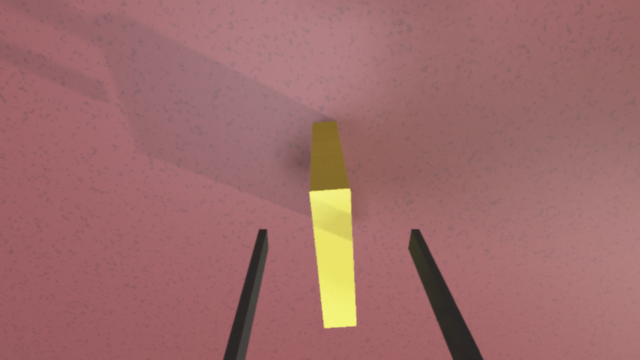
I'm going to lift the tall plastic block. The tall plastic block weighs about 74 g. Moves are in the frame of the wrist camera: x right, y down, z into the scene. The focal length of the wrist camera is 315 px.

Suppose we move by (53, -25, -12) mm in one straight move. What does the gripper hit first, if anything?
The tall plastic block

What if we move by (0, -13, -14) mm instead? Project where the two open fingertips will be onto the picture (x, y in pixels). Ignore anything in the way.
(261, 211) and (420, 212)

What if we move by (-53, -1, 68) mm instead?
(202, 217) and (296, 217)
